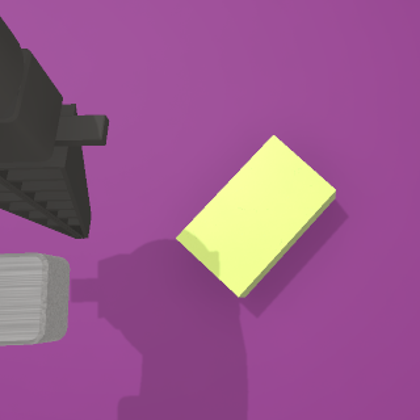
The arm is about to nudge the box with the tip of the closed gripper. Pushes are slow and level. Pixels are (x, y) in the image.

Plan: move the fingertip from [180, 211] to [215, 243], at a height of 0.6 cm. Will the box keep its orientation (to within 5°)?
No
